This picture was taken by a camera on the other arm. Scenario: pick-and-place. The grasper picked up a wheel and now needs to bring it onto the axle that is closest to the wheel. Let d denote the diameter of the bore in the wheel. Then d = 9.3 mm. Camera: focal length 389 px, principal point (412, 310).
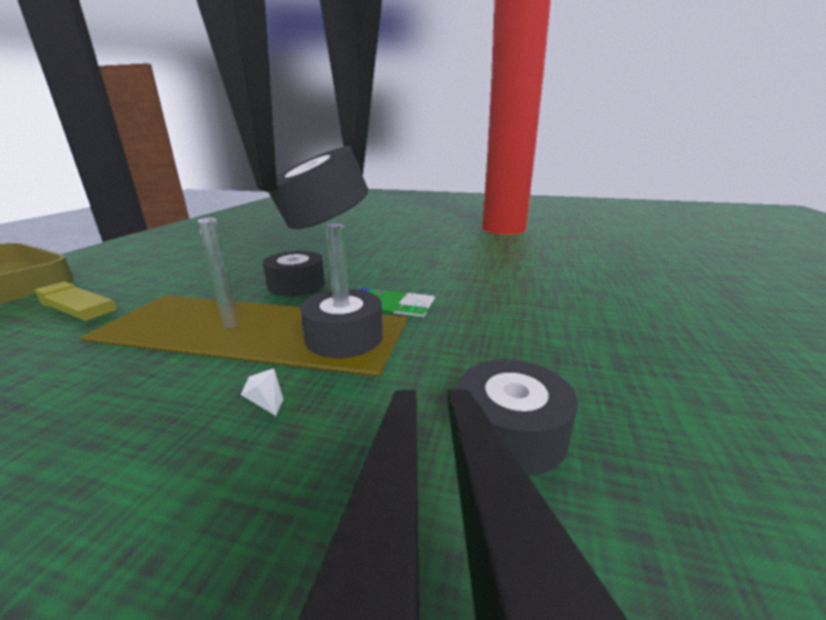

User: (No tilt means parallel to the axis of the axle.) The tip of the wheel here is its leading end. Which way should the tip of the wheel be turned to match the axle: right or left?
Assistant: Left

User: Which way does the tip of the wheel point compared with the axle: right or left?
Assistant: Right

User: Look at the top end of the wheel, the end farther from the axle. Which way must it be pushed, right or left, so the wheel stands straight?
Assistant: Right

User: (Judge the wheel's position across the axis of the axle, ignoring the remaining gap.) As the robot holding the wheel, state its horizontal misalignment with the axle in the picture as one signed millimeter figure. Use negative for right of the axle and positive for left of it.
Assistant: +2.0 mm

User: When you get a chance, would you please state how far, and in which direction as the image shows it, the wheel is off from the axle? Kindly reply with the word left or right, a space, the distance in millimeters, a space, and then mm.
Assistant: left 2.0 mm

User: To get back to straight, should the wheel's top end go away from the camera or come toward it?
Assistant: Away

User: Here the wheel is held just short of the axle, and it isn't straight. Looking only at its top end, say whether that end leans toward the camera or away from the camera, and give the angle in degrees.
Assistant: Toward the camera, 4°

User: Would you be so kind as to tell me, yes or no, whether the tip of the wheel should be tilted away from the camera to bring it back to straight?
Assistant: No
